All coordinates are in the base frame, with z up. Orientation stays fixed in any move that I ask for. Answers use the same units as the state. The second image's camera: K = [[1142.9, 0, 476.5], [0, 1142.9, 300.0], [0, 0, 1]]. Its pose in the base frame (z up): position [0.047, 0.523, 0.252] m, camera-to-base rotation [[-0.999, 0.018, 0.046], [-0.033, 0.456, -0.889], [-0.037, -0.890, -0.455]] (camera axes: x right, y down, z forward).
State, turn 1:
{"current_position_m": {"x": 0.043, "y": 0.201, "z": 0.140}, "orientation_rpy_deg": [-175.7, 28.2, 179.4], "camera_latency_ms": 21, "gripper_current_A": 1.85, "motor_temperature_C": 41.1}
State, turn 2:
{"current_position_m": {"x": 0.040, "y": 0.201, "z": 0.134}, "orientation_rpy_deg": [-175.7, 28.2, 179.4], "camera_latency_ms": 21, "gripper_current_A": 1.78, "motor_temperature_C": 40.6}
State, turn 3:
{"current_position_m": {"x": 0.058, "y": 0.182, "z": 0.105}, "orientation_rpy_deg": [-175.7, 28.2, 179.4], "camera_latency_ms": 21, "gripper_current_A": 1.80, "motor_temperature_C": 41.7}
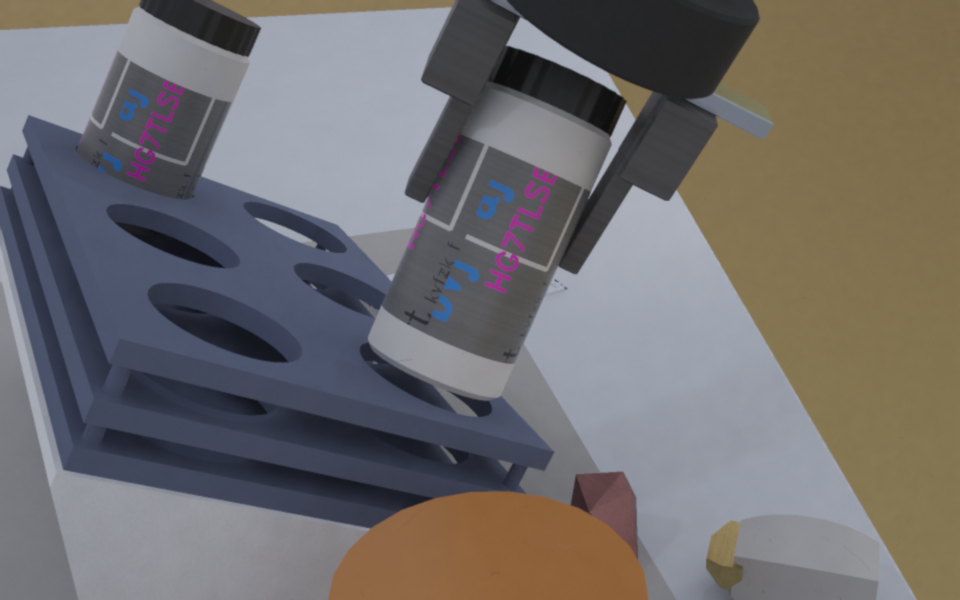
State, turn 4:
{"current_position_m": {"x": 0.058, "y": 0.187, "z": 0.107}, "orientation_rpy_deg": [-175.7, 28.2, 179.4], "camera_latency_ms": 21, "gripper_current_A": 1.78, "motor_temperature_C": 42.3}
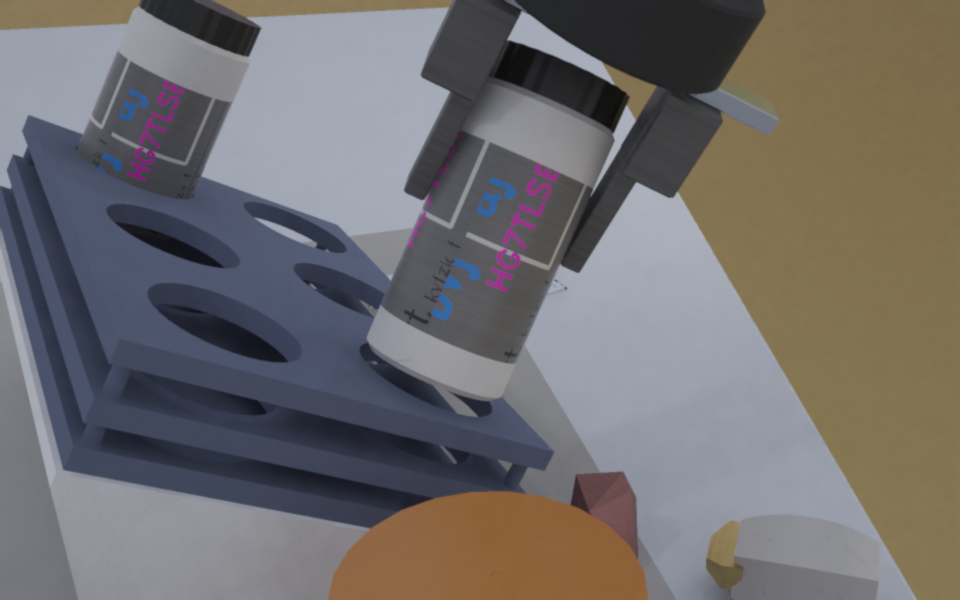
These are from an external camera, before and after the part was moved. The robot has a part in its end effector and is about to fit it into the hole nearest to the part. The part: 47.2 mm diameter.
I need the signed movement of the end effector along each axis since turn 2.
{"x": 0.018, "y": -0.014, "z": -0.027}
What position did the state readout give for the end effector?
{"x": 0.058, "y": 0.187, "z": 0.107}
